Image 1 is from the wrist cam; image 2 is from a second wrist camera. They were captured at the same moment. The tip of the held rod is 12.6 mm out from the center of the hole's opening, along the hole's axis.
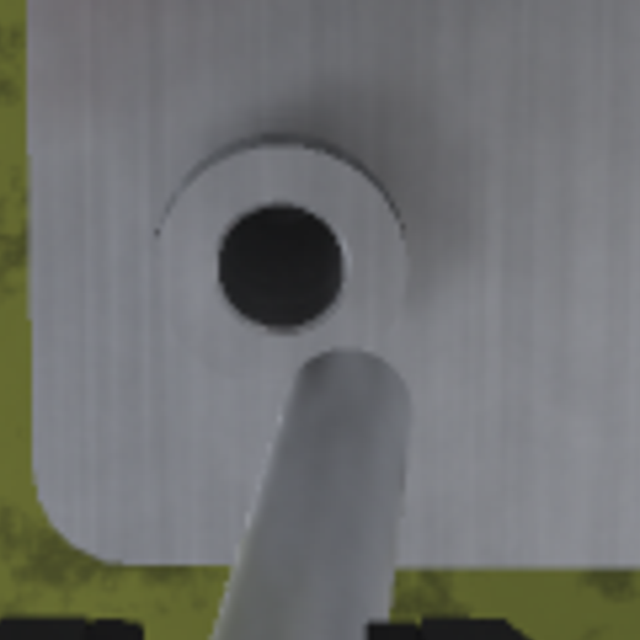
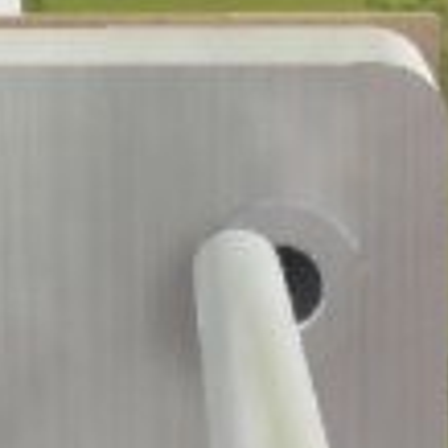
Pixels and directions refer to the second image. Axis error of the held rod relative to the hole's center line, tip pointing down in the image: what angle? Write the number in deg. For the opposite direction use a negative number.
-4

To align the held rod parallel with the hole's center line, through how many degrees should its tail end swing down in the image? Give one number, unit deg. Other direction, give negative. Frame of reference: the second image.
-4

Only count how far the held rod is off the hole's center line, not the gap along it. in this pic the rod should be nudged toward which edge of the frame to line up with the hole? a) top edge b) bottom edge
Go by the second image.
b

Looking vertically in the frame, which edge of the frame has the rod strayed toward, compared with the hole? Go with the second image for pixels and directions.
The top edge

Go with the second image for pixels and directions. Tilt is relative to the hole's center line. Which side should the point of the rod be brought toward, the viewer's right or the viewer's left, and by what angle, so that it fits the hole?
The viewer's right, 5°

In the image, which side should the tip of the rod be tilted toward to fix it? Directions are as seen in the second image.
Right

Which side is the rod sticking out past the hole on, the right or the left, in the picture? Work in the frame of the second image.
left

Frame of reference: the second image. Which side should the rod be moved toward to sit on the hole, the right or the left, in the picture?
right
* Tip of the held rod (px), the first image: (347, 412)
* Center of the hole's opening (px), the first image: (281, 269)
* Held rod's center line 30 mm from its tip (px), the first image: (311, 584)
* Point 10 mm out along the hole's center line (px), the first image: (283, 316)
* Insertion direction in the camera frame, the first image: [0.03, -0.16, 0.99]
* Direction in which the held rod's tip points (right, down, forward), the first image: [0.13, -0.09, 0.99]
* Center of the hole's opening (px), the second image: (281, 288)
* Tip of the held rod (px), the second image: (236, 271)
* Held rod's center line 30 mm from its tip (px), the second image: (261, 406)
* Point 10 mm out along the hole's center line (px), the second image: (279, 318)
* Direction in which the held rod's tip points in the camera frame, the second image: [-0.06, -0.21, 0.98]
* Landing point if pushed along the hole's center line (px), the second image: (241, 236)
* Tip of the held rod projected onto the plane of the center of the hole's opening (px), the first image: (340, 345)

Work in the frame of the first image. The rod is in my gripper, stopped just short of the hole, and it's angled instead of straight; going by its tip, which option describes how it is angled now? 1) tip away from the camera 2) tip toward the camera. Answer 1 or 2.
1

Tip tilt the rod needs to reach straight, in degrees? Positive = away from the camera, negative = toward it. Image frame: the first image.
-4°

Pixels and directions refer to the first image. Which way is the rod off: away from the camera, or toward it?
away

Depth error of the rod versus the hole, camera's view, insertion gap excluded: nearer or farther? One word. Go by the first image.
farther
